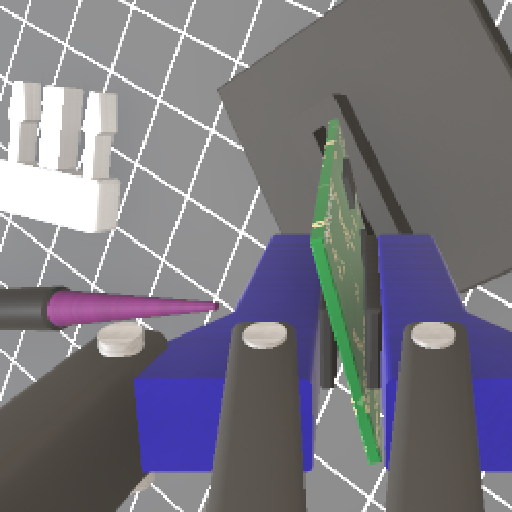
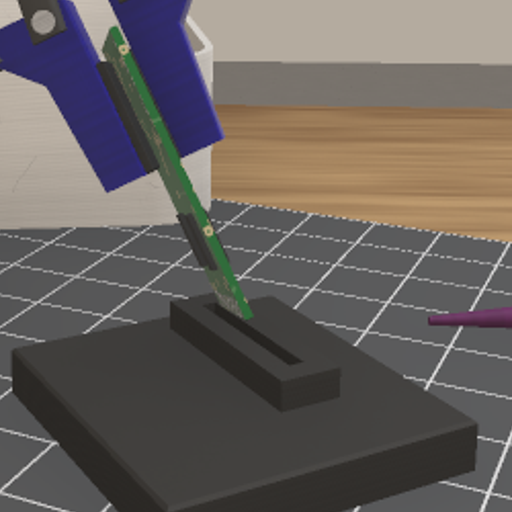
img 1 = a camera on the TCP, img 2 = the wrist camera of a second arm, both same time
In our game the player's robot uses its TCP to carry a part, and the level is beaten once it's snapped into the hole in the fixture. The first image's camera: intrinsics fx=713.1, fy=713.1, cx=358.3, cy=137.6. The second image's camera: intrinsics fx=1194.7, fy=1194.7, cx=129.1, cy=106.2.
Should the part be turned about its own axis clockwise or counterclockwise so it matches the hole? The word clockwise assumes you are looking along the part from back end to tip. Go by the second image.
Counterclockwise
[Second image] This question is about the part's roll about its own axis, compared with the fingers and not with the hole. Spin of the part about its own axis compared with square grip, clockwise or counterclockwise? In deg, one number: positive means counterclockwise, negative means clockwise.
13
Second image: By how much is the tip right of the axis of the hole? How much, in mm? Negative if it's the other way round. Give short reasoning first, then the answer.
Tip at (236, 311), hole at (250, 332)
Gap along the axis ≈ 4.9 mm
Pushed straight in, it lands at (236, 335)
Its miss has a component of 13.8 px left
Scale that way ≈ 5.16 px/mm
Offset = 13.8 / 5.16 = 2.7 mm
Final answer: -2.7
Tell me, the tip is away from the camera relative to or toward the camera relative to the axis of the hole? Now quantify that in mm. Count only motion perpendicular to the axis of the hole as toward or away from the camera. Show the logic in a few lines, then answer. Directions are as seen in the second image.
The second image: tip at (236, 311), hole at (250, 332)
The first image: tip at (351, 192), hole at (350, 197)
Let g be the gap along the axis, d the offset away from the second image's camera, and s the offset to the right in the second image
s ≈ -2.7 mm
In the second image it looks 3.7 mm out along the axis: 0.92 g + 0.4 d = 3.7
In the first image it looks -1.0 mm across the axis (down is positive): 0.96 d - 0.29 s = -1.0
Solving: g = 4.8 mm, d = -1.9 mm
Final answer: Toward, 1.9 mm
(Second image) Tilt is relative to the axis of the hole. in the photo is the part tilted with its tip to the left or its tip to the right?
right
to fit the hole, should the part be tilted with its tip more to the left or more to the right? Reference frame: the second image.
left
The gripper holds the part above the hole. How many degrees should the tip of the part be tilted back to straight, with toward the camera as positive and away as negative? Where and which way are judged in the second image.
-13°
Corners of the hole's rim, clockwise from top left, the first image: (312, 132), (324, 125), (390, 266), (377, 272)
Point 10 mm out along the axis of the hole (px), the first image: (326, 202)
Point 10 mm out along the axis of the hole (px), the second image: (251, 283)
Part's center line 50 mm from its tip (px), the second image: (127, 77)
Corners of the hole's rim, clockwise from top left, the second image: (201, 305), (215, 302), (303, 362), (289, 365)
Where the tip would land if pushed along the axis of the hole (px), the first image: (362, 189)
